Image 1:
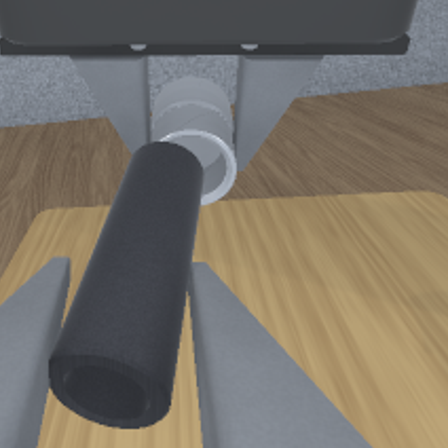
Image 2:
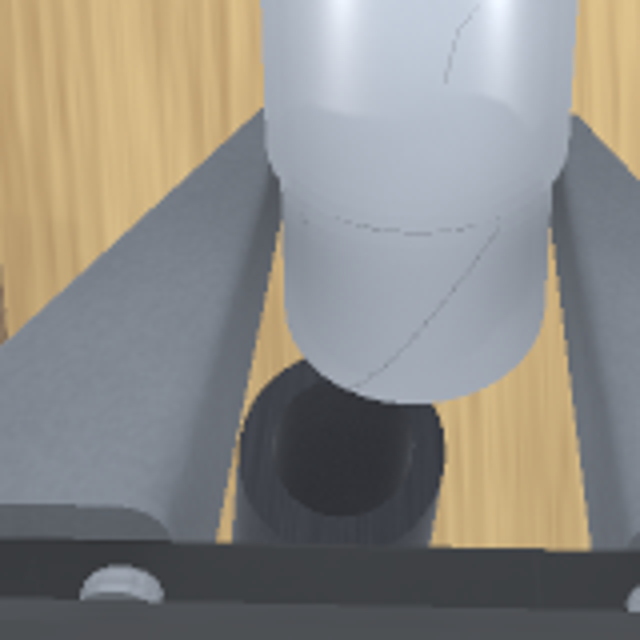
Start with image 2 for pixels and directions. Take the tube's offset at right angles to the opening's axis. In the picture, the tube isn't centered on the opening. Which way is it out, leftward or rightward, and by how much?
Leftward, 8.7 mm

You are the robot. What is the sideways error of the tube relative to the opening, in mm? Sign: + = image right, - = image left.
-8.7 mm

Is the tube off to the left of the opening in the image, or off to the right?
It's off to the left.

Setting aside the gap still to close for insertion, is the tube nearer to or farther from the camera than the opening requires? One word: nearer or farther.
nearer

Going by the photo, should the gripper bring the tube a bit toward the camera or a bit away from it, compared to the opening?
A bit away from the camera, 6.9 mm.

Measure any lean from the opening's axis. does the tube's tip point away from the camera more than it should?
no

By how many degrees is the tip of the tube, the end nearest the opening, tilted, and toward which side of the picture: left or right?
6° to the right

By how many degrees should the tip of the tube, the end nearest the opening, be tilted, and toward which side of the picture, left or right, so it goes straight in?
6° to the left

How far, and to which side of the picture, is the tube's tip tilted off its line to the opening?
6° to the right
